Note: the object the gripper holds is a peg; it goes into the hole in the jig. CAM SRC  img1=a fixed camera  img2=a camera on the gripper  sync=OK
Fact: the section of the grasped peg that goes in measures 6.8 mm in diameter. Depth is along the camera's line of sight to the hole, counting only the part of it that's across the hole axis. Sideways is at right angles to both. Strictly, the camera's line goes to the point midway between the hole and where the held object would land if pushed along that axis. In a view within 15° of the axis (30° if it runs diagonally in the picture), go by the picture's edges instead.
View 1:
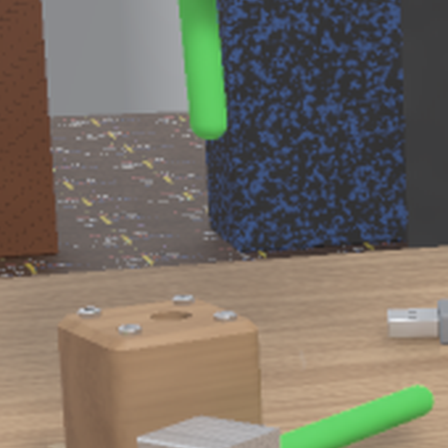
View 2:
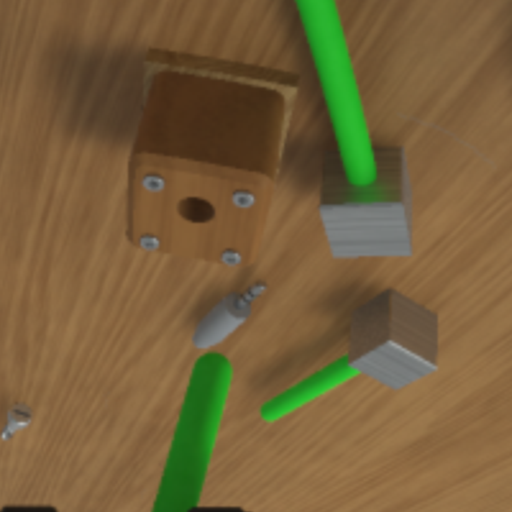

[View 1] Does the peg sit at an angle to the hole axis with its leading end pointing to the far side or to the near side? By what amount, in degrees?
near side, 4 deg
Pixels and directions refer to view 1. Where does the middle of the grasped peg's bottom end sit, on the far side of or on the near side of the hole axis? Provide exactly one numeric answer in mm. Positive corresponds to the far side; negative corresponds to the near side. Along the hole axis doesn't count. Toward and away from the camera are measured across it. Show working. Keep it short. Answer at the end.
View 1: leading end at (210, 139), hole at (170, 315)
View 2: leading end at (216, 355), hole at (195, 210)
Let g be the gap along the axis, d the offset away from view 1's camera, and s the offset to the right in view 1
s ≈ 8.9 mm
In view 1 it looks 34.0 mm out along the axis: 0.97 g + 0.23 d = 34.0
In view 2 it looks 8.6 mm across the axis (right is positive): -0.92 d + 0.39 s = 8.6
Solving: g = 36.4 mm, d = -5.6 mm
Final answer: -5.6
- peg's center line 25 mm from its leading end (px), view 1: (197, 9)
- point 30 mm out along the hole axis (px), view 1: (162, 167)
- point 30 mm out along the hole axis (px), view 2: (170, 332)
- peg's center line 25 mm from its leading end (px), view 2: (181, 486)
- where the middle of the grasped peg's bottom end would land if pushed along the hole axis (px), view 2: (243, 200)
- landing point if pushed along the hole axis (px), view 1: (219, 320)
